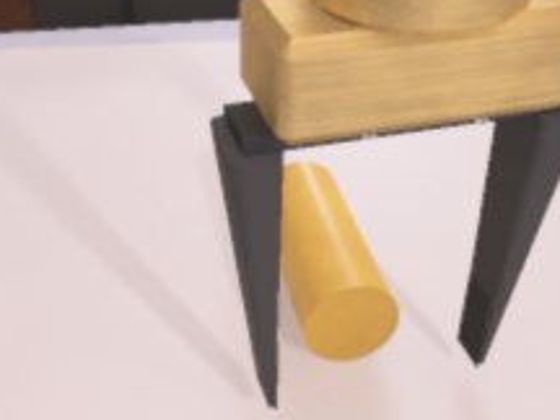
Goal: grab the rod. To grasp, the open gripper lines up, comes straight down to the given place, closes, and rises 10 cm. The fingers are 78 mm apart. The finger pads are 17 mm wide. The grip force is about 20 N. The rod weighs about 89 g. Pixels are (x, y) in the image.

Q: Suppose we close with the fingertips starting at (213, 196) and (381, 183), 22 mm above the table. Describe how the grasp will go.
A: It's held firmly, and lifts cleanly.
